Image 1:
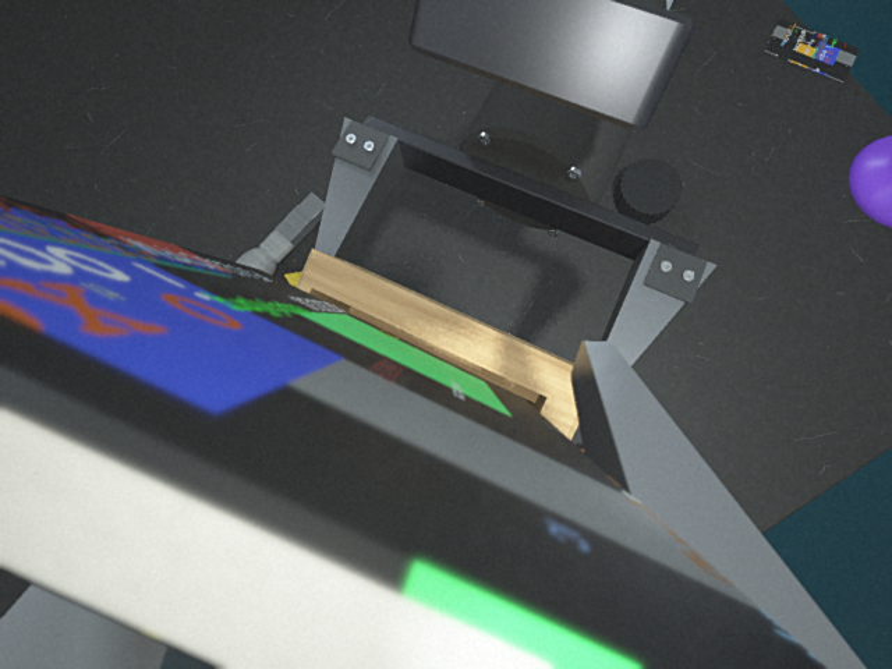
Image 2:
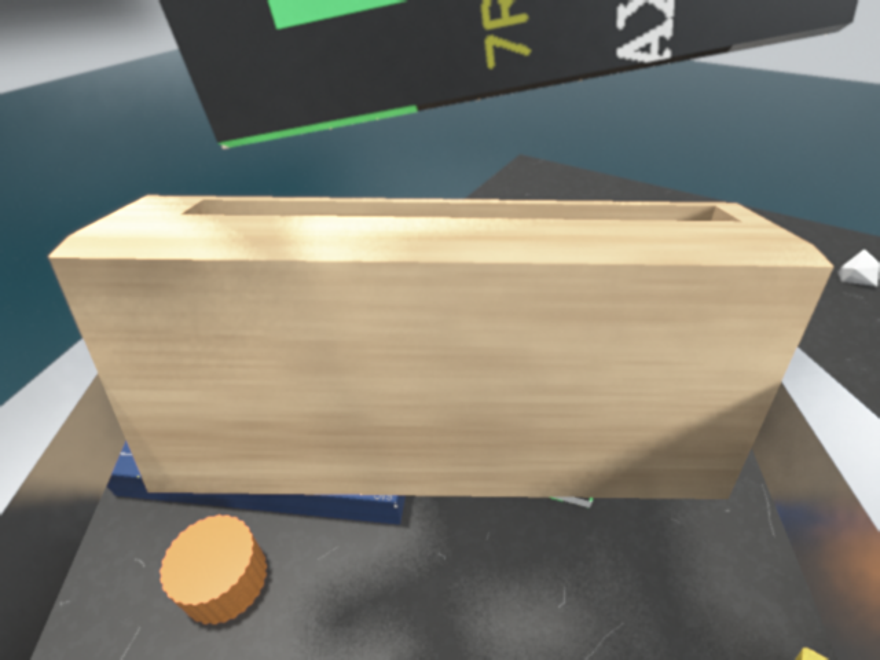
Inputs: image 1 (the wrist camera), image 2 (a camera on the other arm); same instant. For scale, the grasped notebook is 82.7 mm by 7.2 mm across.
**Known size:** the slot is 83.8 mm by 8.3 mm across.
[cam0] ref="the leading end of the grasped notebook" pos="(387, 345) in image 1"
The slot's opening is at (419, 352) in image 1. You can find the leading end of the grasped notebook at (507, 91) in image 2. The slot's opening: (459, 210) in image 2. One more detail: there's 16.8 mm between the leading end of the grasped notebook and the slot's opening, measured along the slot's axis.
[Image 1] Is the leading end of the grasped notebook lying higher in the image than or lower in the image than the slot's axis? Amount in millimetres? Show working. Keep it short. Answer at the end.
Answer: Leading end at (387, 345), slot at (419, 352)
Gap along the axis ≈ 16.8 mm
Pushed straight in, it lands at (402, 343)
Its miss has a component of 8.2 px up in the image
Scale that way ≈ 3.14 px/mm
Offset = 8.2 / 3.14 = 2.6 mm
=> 2.6 mm higher
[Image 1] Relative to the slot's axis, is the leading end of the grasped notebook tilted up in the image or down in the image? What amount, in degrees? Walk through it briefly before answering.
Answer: Leading end at (387, 345)
50 mm back along its center line: (361, 359)
If it were straight, that would be at (309, 352)
The difference has a component of 6.6 px down in the image
At about 5.38 px/mm, that's 6.6 / 5.38 = 1.2 mm
Its tail end leans asin(1.2 / 50) = 1° that way, so its leading end points up in the image
=> 1 deg up
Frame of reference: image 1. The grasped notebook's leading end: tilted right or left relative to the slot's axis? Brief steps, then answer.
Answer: Leading end at (387, 345)
50 mm back along its center line: (361, 359)
If it were straight, that would be at (309, 352)
The difference has a component of 49.4 px right
At about 5.09 px/mm, that's 49.4 / 5.09 = 9.7 mm
Its tail end leans asin(9.7 / 50) = 11° that way, so its leading end points left
=> left
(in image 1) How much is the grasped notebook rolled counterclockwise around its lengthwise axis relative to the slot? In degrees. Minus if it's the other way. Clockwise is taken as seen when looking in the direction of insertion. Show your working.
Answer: Across its leading end, its midline runs from (257, 282) to (514, 407)
Matched to the slot, that would run from (255, 286) to (516, 403)
So it's rolled about 2° clockwise
=> -2
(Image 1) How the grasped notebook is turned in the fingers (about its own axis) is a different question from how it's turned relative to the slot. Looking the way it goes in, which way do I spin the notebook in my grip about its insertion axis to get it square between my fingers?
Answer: Counterclockwise
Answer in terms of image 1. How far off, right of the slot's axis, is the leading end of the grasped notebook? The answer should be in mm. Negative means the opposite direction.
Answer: -5.5
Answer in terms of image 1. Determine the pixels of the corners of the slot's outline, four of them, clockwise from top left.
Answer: (311, 287), (547, 397), (535, 422), (301, 310)
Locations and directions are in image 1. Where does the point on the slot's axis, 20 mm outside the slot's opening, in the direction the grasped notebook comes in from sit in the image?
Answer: (403, 355)
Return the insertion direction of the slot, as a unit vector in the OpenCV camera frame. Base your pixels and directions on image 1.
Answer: [0.17, 0.00, 0.99]
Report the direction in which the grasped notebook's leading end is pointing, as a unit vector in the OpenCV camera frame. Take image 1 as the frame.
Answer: [-0.02, -0.03, 1.00]
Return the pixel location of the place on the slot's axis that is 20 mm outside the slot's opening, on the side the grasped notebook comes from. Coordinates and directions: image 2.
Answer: (464, 64)
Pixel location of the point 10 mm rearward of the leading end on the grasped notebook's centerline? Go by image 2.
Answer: (499, 5)
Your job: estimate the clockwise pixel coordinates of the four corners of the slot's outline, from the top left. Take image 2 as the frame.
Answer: (178, 214), (202, 199), (715, 205), (742, 221)
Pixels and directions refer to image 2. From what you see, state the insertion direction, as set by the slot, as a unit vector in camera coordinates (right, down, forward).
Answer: [-0.01, 0.86, 0.51]
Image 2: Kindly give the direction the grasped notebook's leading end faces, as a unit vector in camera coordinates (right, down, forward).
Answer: [0.18, 0.82, 0.55]
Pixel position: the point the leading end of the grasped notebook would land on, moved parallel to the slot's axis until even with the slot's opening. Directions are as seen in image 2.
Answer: (499, 210)
